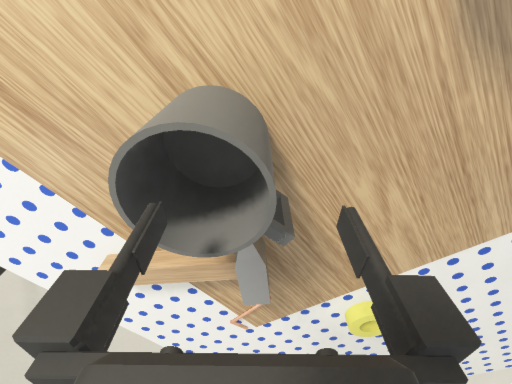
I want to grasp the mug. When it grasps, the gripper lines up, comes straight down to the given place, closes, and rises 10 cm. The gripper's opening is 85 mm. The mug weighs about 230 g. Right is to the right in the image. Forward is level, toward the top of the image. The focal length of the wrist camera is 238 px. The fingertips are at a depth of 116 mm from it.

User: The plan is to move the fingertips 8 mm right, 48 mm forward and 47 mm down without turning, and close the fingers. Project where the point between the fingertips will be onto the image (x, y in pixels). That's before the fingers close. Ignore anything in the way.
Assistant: (268, 89)

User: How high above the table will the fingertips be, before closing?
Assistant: 45 mm

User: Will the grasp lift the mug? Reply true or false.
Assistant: false
